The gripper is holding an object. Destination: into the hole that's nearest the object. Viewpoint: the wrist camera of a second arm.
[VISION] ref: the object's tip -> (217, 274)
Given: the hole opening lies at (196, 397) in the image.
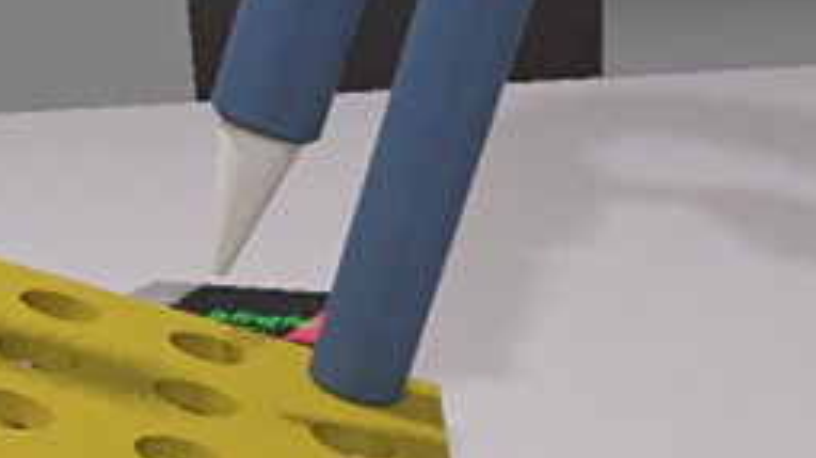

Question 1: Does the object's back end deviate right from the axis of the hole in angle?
yes
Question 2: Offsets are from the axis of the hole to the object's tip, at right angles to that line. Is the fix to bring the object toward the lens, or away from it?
Toward the lens, 3 mm.
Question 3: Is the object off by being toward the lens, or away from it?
Away from the lens, 3 mm.
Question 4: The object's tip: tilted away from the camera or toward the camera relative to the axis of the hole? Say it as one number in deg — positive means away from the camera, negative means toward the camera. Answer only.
0
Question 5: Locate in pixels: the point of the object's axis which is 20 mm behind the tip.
(261, 133)
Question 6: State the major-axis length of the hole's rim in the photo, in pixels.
89 px
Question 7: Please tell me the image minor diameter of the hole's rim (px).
30 px
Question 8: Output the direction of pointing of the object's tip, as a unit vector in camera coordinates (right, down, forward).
[-0.32, 0.86, 0.39]
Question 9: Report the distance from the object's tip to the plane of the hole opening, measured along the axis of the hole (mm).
17 mm
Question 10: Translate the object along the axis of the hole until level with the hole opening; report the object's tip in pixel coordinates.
(186, 387)
